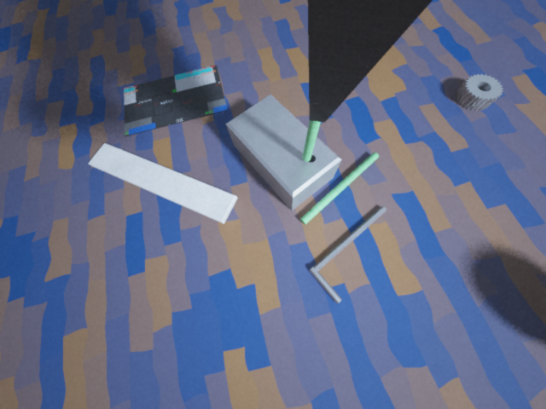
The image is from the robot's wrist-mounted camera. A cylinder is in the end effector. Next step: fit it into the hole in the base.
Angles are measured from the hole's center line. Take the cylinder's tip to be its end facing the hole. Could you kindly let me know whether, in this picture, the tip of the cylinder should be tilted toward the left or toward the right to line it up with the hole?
The tip should be tilted toward the right.
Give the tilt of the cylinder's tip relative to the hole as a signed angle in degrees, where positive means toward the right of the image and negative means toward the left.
-2°
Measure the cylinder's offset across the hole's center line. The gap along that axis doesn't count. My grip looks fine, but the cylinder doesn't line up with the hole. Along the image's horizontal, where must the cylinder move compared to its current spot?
To the right of it.
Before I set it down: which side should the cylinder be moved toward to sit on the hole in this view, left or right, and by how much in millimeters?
Right, 2.6 millimeters
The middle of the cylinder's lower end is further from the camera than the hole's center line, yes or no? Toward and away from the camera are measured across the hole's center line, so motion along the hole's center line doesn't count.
No
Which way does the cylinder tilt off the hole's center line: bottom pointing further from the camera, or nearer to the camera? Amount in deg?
Further, 1°
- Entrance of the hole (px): (310, 158)
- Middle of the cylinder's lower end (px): (306, 157)
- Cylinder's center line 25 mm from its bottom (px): (312, 129)
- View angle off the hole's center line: 32°
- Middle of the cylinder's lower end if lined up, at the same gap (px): (311, 156)
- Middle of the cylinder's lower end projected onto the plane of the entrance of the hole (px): (306, 159)
